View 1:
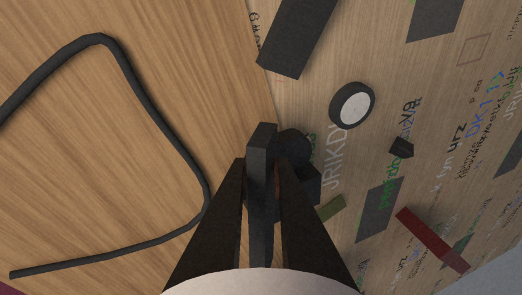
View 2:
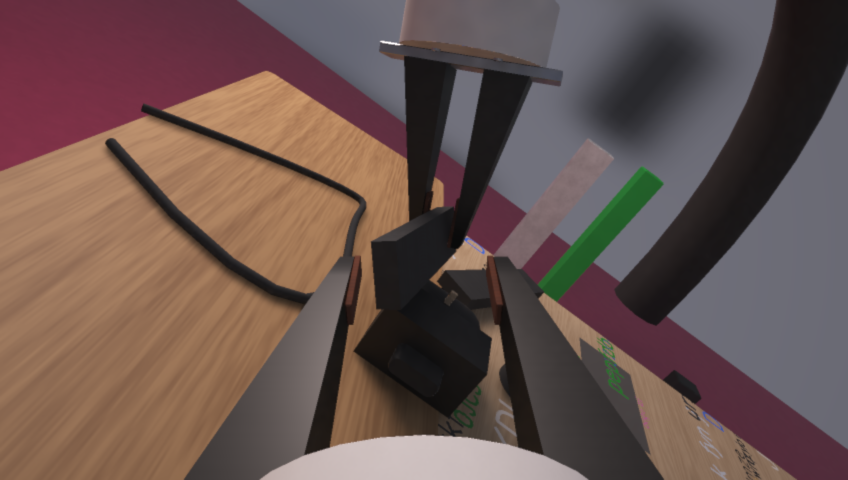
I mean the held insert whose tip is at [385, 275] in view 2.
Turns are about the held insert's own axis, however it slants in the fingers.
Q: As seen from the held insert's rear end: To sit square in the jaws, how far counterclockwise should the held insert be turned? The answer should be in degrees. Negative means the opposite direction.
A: 15

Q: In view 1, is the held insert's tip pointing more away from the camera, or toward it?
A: Away

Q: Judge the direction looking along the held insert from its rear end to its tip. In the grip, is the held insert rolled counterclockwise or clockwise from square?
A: Clockwise
